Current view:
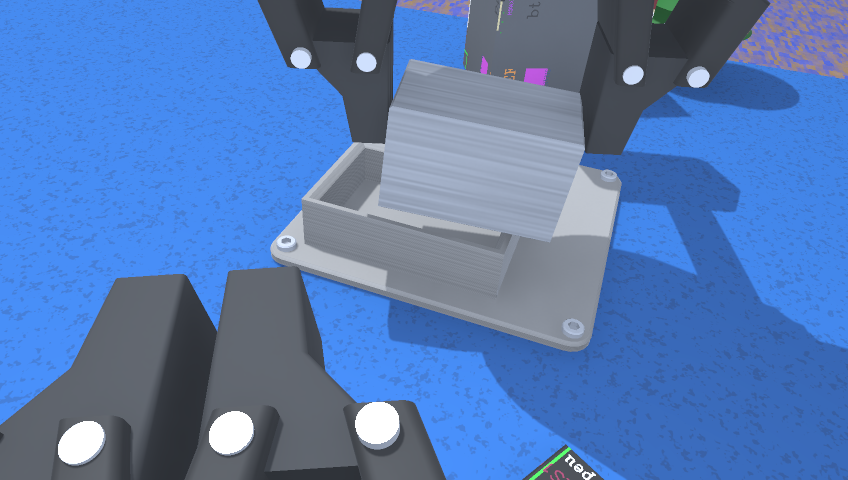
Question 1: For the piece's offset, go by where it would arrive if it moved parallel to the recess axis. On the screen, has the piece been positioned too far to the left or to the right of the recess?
It has been positioned too far to the right.
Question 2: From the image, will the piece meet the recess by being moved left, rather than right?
Yes
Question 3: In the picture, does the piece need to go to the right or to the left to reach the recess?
It needs to go to the left.
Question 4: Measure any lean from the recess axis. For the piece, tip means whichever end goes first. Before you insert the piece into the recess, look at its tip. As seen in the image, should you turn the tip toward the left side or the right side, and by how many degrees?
The right side, 4.3 degrees
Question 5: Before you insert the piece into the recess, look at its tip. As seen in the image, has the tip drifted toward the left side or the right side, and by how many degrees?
The left side, 4.3 degrees
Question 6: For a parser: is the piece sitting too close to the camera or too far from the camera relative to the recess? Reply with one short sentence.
It is too close to the camera.
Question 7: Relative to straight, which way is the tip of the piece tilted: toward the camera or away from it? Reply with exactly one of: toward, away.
away
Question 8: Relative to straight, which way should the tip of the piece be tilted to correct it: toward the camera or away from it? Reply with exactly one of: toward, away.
toward
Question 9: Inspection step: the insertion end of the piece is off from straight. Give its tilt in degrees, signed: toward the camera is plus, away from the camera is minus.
-2.8°
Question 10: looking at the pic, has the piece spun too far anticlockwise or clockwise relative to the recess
anticlockwise
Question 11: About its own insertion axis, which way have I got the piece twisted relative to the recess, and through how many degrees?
Counterclockwise, through 10.8 degrees.
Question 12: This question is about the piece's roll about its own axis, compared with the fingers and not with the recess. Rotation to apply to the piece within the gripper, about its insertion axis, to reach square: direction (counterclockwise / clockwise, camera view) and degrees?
counterclockwise, 8.2°
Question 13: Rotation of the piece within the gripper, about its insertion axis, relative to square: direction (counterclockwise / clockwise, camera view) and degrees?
clockwise, 8.2°
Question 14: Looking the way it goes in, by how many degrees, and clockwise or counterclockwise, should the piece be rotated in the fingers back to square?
It should be rotated 8.2° counterclockwise back to square.
